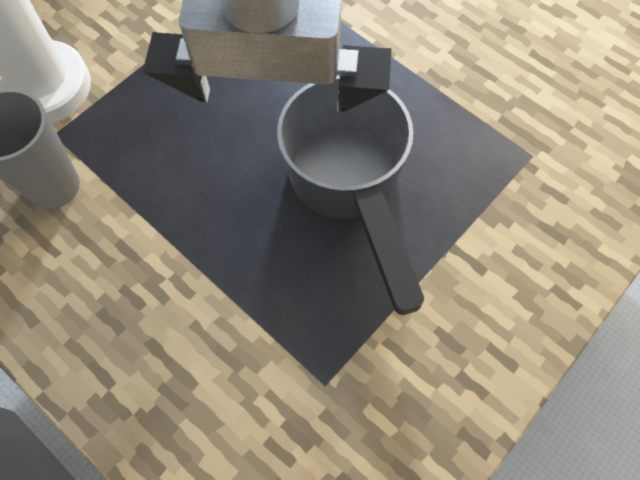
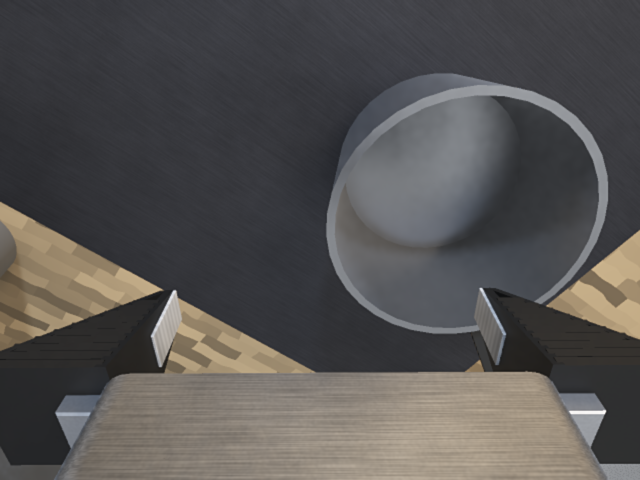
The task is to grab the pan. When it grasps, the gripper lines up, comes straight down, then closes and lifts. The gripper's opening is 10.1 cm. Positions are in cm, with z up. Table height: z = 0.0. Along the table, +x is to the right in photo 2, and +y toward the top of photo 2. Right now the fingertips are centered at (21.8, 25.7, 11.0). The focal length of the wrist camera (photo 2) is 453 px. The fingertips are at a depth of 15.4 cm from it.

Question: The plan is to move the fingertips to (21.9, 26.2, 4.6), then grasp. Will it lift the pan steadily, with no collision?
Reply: Yes.

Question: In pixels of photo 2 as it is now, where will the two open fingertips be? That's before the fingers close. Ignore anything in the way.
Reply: (217, 211) and (438, 208)

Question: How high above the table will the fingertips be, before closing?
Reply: 4.6 cm

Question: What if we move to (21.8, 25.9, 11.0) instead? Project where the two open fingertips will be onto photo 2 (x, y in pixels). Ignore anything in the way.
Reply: (178, 297) and (477, 295)

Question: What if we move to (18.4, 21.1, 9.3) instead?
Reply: (124, 365) and (363, 364)

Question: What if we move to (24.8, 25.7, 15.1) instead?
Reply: (250, 401) and (639, 400)

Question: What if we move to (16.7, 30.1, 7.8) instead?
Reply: (42, 148) and (326, 145)

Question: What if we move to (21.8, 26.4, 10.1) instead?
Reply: (182, 271) and (473, 268)

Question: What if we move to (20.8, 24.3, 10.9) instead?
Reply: (157, 335) and (441, 333)
